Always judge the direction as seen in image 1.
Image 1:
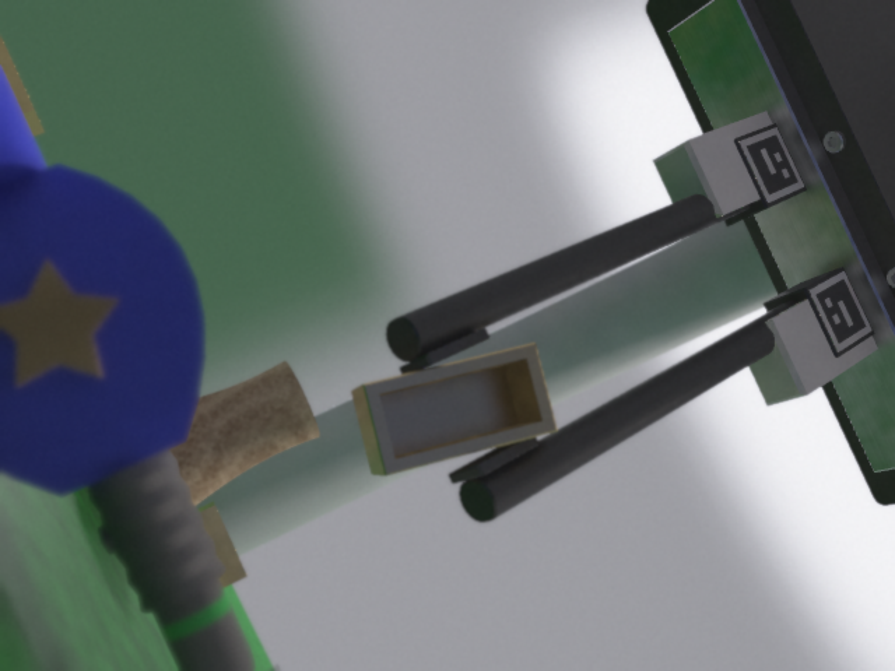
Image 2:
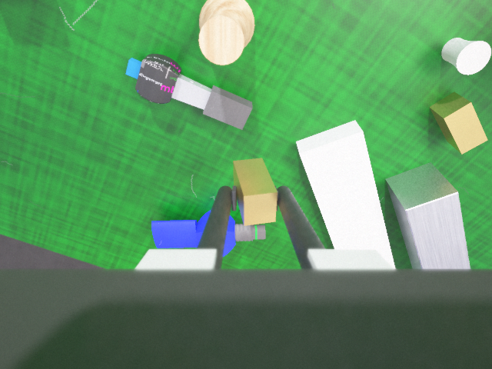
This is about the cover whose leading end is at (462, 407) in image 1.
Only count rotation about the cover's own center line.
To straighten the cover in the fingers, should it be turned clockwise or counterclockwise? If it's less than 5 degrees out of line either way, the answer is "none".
counterclockwise
